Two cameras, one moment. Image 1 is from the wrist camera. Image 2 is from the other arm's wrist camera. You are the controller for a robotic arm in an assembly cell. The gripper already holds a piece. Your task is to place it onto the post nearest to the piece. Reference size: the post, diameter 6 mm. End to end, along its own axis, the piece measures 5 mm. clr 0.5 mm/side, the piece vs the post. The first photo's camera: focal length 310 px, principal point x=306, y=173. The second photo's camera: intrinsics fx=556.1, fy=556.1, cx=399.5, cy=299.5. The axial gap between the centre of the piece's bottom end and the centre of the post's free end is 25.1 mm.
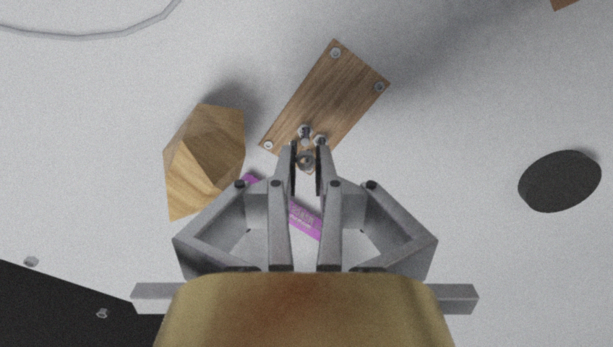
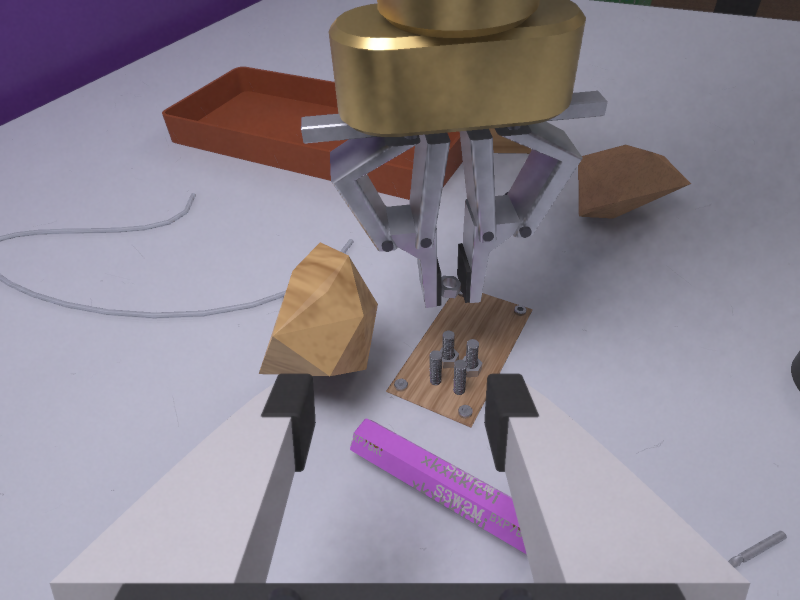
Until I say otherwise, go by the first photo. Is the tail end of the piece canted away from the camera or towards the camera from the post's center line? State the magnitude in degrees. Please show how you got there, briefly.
Leading end at x=304, y=157
10 mm back along its center line: x=307, y=167
If it were straight, that would be at x=304, y=167
The difference has a component of 0.1 px away from the camera
At about 1.62 px/mm, that's 0.1 / 1.62 = 0.1 mm
Its tail end leans asin(0.1 / 10) = 1° that way, so its leading end points towards the camera
=> away, 1°
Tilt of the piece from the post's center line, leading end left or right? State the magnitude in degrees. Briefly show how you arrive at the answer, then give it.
Leading end at x=304, y=157
10 mm back along its center line: x=307, y=167
If it were straight, that would be at x=304, y=167
The difference has a component of 2.8 px right
At about 1.94 px/mm, that's 2.8 / 1.94 = 1.4 mm
Its tail end leans asin(1.4 / 10) = 8° that way, so its leading end points left
=> left, 8°
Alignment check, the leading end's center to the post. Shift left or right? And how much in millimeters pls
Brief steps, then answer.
Leading end at x=304, y=157, post at x=305, y=142
Gap along the axis ≈ 25.1 mm
Pushed straight on, it lands at x=305, y=136
Its miss has a component of 0.1 px left
Scale that way ≈ 1.63 px/mm
Offset = 0.1 / 1.63 = 0.1 mm
=> right, 0.1 mm
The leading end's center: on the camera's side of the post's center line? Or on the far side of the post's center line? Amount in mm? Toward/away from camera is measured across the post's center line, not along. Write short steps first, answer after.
The first photo: leading end at x=304, y=157, post at x=305, y=142
The second photo: leading end at x=448, y=291, post at x=448, y=334
Let g be the gap along the axis, d the offset away from the first photo's camera, and s the offset to the right in the first photo
s ≈ -0.1 mm
In the first photo it looks 8.3 mm out along the axis: 0.48 g + 0.88 d = 8.3
In the second photo it looks 19.9 mm out along the axis: 0.67 g - 0.73 d + 0.14 s = 19.9
Solving: g = 25.1 mm, d = -4.3 mm
=> camera's side, 4.3 mm
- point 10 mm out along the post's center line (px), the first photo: x=305, y=150
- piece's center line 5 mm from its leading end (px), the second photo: x=449, y=283
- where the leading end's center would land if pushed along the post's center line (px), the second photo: x=447, y=328
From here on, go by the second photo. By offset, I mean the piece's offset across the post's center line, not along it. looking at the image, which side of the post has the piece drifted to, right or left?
left
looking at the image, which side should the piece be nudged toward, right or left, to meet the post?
right
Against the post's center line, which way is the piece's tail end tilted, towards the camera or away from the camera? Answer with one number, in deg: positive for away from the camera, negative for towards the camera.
1
